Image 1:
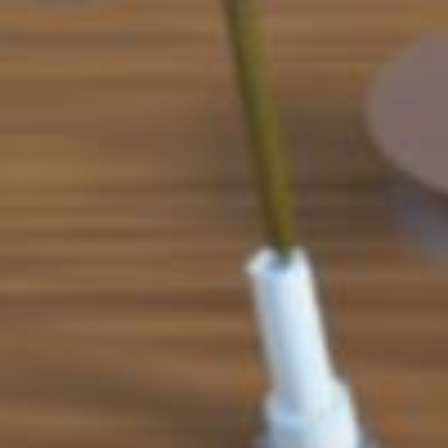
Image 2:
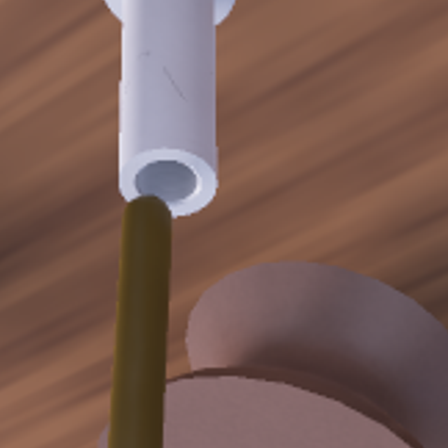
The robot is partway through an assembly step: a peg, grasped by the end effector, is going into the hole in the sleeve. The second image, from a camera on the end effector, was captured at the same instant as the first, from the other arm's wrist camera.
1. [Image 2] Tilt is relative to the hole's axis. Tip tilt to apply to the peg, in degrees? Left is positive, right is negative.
+2°

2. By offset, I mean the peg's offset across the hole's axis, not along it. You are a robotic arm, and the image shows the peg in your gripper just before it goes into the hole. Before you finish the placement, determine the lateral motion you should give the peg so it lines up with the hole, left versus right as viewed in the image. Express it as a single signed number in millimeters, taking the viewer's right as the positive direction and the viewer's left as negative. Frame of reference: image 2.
+2 mm
